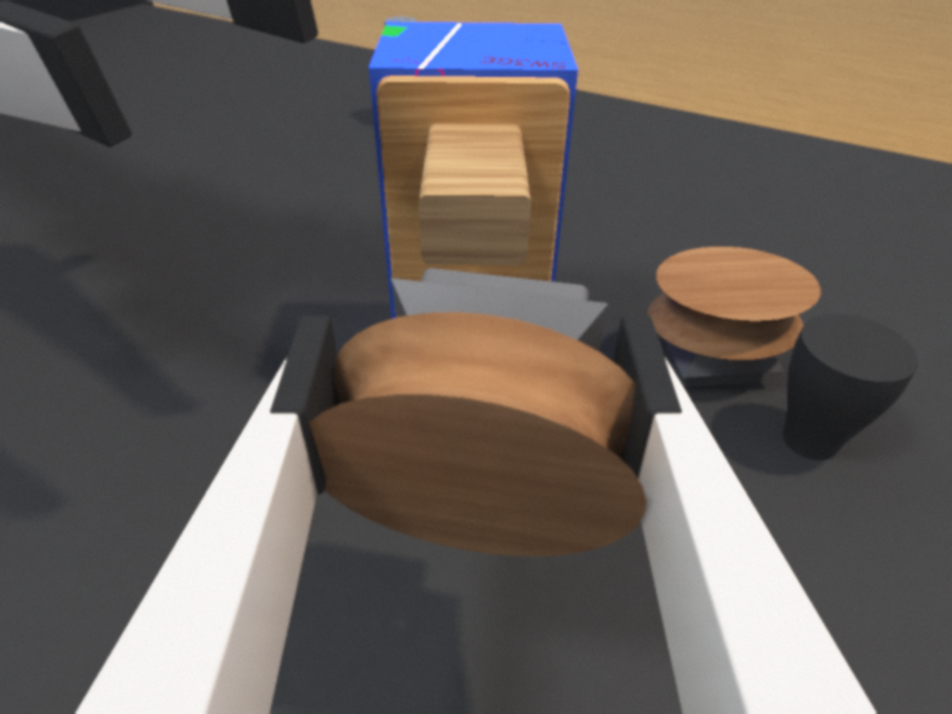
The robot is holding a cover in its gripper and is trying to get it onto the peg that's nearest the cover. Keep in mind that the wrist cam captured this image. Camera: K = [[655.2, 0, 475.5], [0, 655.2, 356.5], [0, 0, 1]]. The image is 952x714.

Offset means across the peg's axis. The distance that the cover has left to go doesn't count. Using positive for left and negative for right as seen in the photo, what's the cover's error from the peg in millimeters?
-5.9 mm

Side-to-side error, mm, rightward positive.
5.9 mm

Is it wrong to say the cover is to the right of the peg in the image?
No

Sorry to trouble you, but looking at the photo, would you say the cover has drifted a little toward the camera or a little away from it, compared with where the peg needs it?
away

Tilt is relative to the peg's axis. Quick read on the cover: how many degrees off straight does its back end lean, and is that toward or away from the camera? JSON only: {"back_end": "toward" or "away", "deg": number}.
{"back_end": "away", "deg": 6}

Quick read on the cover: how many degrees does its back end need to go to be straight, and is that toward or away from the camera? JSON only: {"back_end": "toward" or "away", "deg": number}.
{"back_end": "toward", "deg": 6}

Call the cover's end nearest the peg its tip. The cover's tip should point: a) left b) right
a

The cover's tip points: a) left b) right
b

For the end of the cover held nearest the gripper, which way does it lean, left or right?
left
